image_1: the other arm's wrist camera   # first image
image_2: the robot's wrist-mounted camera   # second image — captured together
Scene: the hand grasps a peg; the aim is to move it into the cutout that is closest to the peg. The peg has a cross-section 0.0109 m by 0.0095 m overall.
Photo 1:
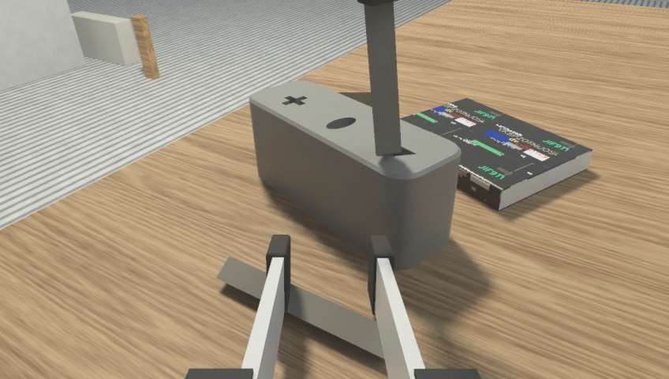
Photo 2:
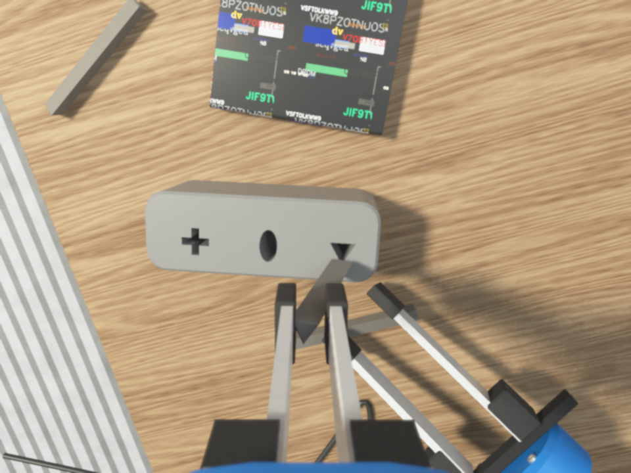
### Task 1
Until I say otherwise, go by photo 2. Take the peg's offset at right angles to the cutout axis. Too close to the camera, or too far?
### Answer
Too far.
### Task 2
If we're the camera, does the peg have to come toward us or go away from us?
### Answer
toward us
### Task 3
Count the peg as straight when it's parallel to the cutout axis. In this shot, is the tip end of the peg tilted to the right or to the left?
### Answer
It's tilted to the right.
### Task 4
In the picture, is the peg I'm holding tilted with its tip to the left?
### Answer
No
